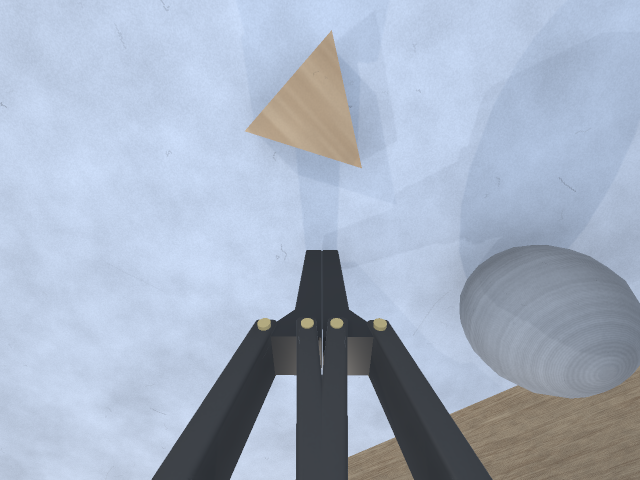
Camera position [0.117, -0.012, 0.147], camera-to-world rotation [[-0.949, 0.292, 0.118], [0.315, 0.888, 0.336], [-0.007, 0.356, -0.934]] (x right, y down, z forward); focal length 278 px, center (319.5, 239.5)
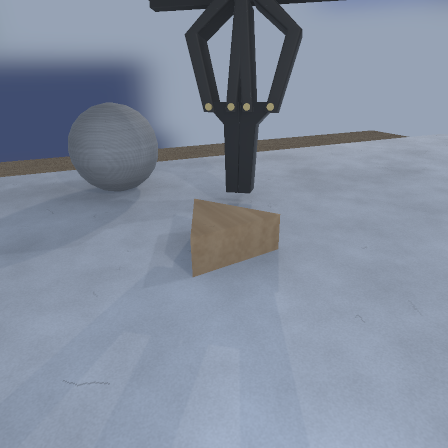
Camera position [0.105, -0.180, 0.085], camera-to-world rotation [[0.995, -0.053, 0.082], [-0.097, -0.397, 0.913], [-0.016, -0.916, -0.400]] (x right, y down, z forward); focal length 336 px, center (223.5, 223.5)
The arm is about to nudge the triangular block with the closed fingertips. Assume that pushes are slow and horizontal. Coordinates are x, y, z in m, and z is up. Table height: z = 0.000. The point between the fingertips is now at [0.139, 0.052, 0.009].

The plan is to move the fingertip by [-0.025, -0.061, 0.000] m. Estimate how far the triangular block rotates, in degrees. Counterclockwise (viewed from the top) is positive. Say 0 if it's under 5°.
24
